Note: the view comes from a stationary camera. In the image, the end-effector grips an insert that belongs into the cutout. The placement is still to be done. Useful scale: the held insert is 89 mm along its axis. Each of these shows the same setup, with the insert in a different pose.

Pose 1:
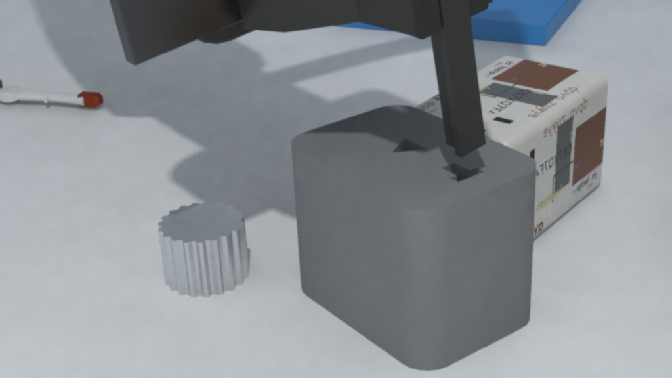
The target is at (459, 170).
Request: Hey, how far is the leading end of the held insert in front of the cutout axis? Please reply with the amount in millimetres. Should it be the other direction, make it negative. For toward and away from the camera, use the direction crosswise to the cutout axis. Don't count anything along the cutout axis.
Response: +3.0
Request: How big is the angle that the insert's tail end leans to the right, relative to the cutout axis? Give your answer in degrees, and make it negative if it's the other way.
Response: -7
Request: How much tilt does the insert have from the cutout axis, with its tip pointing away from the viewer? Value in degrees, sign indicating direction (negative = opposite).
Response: +6
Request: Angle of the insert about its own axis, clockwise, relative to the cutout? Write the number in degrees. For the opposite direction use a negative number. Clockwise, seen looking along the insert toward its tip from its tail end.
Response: 0
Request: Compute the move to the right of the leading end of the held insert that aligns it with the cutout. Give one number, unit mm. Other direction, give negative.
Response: -0.9

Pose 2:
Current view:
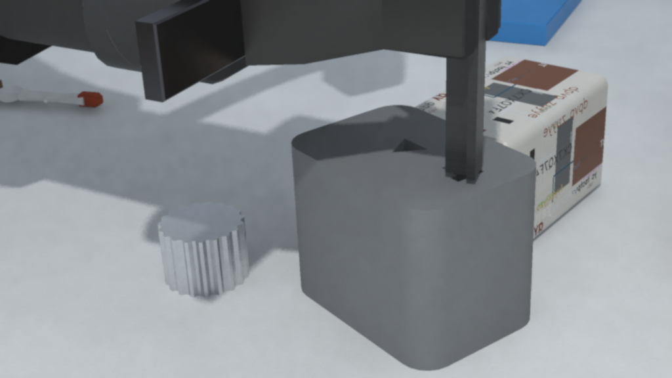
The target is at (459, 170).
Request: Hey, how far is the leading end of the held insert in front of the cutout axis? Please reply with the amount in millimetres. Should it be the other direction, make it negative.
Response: +4.1
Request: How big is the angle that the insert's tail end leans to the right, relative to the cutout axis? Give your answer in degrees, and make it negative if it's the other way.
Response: +1
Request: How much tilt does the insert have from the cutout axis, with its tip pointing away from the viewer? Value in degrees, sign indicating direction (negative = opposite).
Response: +3
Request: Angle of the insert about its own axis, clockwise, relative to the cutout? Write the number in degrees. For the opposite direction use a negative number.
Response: -34
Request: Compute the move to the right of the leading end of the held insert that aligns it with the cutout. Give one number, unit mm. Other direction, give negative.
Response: -0.9

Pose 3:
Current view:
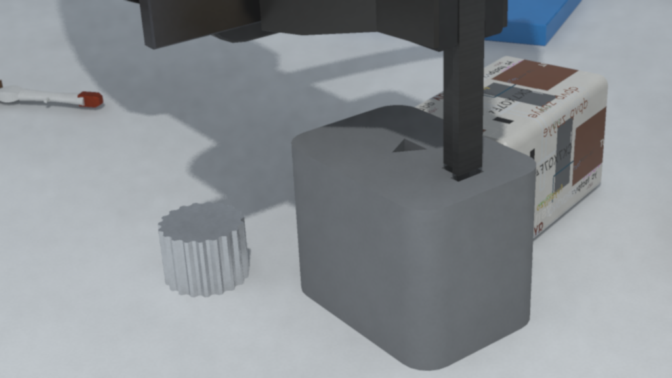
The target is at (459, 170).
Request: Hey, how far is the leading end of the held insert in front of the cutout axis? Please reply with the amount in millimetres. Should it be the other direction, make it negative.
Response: 0.0
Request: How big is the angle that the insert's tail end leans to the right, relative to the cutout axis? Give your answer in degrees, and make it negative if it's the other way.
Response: 0
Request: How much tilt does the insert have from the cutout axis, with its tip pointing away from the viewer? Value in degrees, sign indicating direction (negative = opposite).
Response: 0
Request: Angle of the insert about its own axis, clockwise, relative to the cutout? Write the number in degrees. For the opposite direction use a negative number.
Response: 0
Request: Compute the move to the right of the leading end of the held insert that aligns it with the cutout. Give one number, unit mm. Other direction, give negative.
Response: 0.0

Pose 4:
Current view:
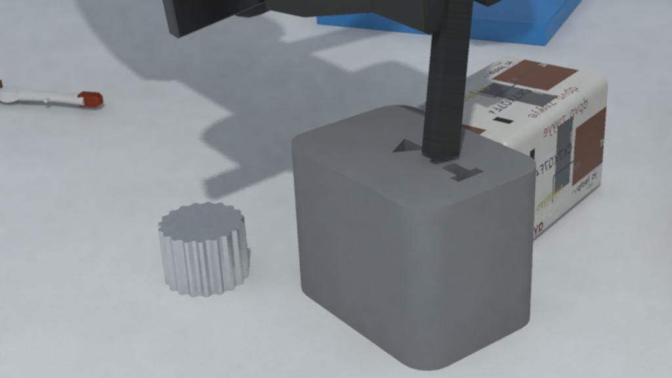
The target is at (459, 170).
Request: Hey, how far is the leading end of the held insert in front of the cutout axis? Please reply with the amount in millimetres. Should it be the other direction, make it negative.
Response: -7.5
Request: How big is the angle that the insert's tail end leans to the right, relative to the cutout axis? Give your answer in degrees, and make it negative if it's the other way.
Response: +5
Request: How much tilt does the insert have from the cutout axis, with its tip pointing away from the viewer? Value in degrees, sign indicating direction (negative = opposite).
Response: -21
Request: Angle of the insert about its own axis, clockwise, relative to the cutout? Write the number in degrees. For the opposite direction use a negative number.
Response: +1
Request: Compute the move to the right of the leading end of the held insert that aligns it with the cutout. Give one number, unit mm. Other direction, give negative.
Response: +6.2

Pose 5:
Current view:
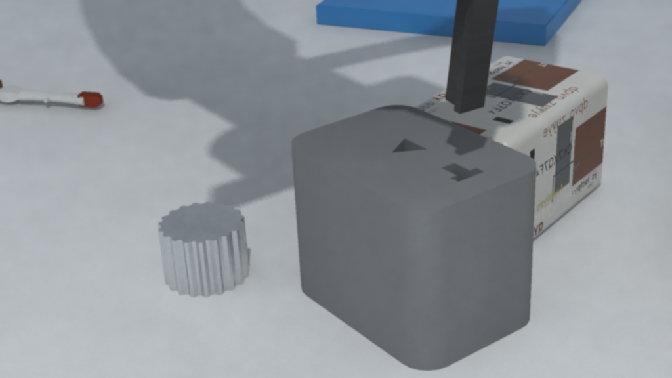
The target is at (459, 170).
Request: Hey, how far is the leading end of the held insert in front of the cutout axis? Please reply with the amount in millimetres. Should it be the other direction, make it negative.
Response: -4.5
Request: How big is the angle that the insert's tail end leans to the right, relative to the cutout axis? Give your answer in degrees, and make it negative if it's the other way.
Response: +6
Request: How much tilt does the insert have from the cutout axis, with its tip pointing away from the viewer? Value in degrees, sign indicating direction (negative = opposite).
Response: +3
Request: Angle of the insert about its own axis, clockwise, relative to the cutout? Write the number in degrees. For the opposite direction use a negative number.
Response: +1
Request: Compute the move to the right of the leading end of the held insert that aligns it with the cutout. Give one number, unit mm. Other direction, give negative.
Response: -0.4

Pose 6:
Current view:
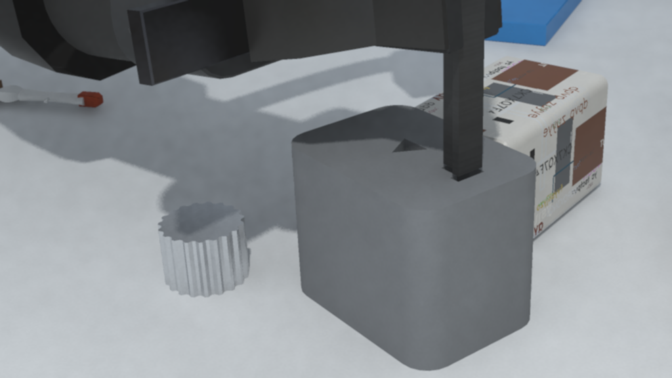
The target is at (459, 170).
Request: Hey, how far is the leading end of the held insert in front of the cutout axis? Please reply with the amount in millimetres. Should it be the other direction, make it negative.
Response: 0.0
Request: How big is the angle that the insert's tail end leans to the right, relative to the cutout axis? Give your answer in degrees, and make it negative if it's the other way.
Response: 0
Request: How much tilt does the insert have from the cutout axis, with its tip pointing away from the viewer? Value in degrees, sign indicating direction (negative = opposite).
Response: 0
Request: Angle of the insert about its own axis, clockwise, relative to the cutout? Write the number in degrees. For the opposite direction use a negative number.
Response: 0
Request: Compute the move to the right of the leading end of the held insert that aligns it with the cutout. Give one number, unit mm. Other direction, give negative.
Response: 0.0

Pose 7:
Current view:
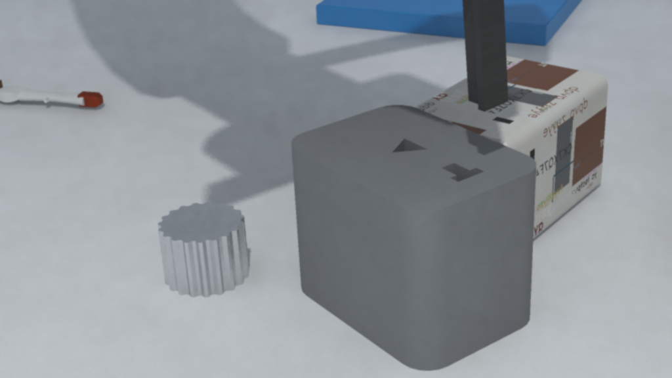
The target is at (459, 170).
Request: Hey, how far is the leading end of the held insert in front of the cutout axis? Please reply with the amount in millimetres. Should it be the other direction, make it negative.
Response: -4.3
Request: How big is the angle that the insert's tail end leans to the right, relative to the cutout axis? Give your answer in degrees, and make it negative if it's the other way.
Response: -4
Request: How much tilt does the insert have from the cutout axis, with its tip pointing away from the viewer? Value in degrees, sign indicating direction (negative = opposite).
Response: +1
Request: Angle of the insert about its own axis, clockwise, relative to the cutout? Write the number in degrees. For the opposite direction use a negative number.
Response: 0
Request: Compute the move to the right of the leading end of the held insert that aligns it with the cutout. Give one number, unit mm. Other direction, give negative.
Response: -6.7

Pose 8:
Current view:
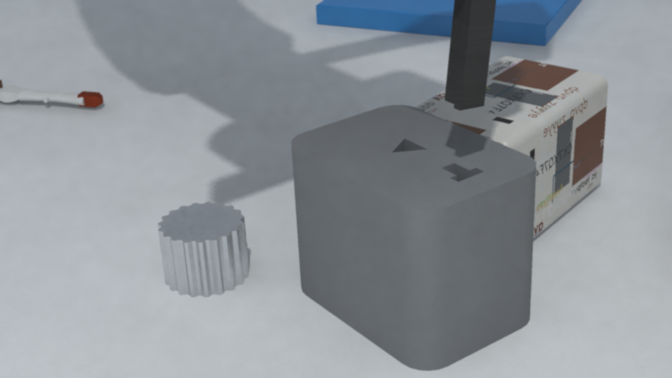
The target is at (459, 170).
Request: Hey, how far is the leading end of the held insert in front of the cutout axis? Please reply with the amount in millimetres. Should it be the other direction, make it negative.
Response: -1.8
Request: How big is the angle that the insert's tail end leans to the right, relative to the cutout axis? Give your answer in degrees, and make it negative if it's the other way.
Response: +5
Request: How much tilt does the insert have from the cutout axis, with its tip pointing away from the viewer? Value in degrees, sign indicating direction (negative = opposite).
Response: -5
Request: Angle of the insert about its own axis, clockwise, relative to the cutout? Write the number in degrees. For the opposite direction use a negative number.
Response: 0
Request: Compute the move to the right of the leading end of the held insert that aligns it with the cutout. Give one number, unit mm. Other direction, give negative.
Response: -0.3
